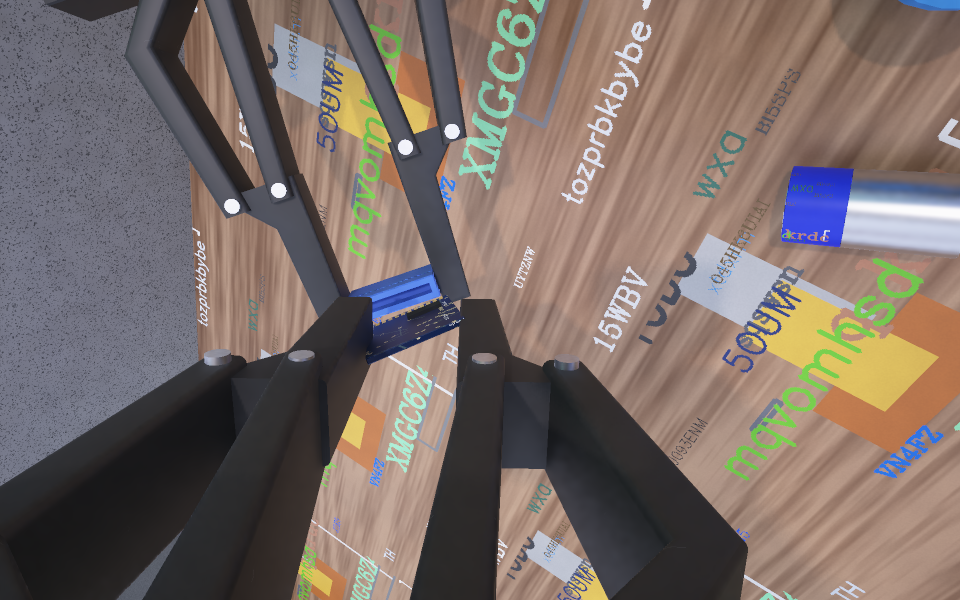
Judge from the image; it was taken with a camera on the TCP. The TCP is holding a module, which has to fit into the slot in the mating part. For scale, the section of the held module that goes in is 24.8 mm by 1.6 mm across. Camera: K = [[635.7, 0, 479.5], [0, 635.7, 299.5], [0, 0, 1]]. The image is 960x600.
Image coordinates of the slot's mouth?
[391, 300]
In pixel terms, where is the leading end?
[408, 313]
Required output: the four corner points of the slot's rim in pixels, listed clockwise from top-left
[350, 309], [429, 282], [432, 292], [354, 318]
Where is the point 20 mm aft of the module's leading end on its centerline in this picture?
[412, 324]
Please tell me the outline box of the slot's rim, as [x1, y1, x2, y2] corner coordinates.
[350, 282, 432, 318]
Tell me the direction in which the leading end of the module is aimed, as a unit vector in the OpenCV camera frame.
[-0.15, -0.14, 0.98]
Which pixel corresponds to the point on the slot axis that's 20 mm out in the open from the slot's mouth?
[387, 315]
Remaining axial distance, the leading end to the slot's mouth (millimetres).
Unclear from nearly end-on: probably 13 to 35 mm. A look from the side would help.
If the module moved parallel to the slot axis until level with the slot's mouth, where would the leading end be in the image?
[410, 301]
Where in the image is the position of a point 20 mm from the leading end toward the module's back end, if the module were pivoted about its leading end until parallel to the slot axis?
[406, 330]
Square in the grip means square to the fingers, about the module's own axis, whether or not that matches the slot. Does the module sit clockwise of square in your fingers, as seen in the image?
No
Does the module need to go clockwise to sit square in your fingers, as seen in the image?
Yes
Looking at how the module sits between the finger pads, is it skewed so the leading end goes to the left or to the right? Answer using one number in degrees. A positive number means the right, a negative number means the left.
-7.7
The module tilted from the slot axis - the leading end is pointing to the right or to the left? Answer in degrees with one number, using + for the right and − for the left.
-4.4
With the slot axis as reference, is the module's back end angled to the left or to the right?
Right
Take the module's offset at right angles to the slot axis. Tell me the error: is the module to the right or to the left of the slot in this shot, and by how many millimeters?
To the right, 6.0 millimeters
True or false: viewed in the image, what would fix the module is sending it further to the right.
False
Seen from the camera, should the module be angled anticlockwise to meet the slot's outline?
No
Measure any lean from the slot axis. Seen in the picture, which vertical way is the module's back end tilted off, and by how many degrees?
Up, 4.4°
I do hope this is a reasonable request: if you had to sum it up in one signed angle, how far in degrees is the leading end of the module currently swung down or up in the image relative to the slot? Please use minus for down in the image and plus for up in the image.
-4.4°
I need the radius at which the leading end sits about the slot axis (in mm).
6.0
